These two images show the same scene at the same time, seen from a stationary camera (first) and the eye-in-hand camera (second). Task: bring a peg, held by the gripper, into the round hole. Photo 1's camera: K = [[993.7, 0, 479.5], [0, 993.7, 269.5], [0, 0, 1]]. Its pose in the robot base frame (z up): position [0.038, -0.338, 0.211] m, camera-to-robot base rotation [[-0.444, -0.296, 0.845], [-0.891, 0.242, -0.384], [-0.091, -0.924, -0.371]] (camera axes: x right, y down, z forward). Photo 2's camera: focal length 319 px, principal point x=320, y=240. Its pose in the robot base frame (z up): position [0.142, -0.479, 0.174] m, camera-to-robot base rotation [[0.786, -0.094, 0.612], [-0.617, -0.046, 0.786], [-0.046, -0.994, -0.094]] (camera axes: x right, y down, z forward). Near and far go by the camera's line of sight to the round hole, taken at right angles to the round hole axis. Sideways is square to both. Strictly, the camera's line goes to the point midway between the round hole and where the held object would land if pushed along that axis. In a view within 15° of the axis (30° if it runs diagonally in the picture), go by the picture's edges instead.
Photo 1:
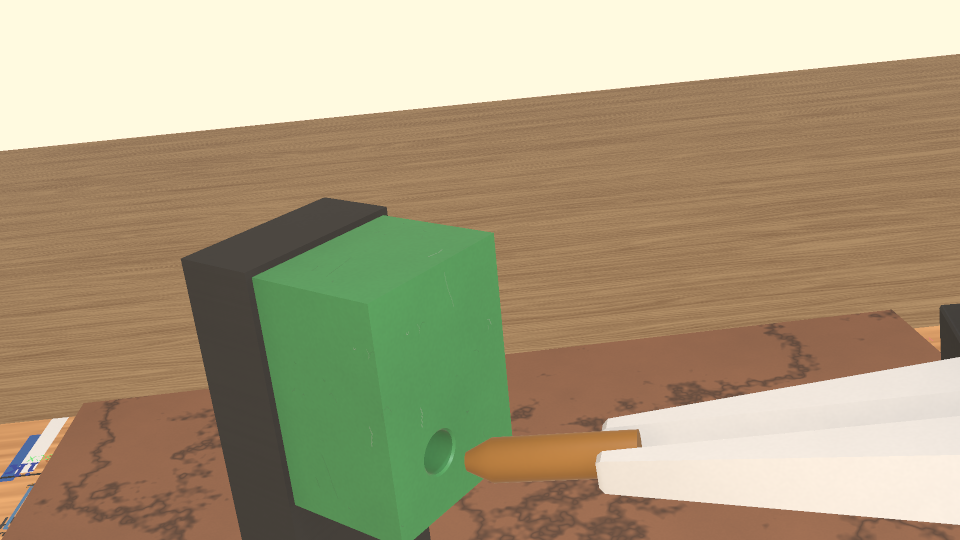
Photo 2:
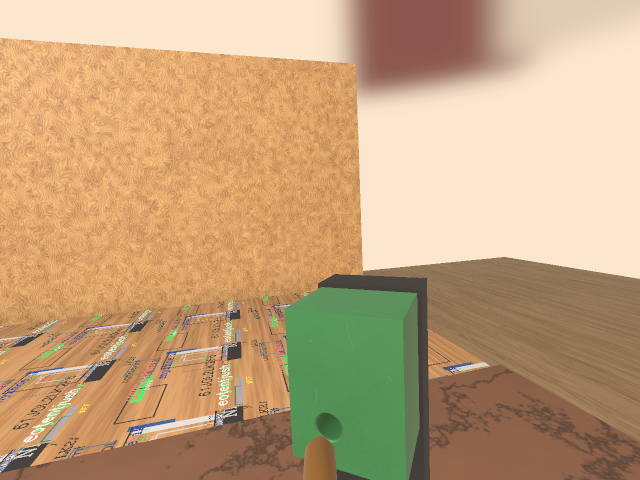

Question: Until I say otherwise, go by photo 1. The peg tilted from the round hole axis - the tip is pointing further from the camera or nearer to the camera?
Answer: Nearer
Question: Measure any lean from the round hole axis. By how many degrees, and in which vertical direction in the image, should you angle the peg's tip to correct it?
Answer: 20° up
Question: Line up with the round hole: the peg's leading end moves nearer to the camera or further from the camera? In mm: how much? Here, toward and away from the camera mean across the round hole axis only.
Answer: 0 mm
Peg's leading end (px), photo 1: x=467, y=461
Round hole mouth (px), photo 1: x=440, y=452
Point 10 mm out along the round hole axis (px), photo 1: x=479, y=465
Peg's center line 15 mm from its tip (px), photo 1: x=540, y=457
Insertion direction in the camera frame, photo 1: [-0.81, -0.15, 0.57]
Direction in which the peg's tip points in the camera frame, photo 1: [-0.96, 0.10, 0.25]
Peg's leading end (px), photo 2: x=319, y=441
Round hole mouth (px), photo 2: x=328, y=427
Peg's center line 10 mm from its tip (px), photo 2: x=319, y=463
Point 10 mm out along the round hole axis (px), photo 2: x=316, y=448
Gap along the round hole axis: 7 mm
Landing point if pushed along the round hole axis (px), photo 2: x=328, y=427
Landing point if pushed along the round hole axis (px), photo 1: x=439, y=452
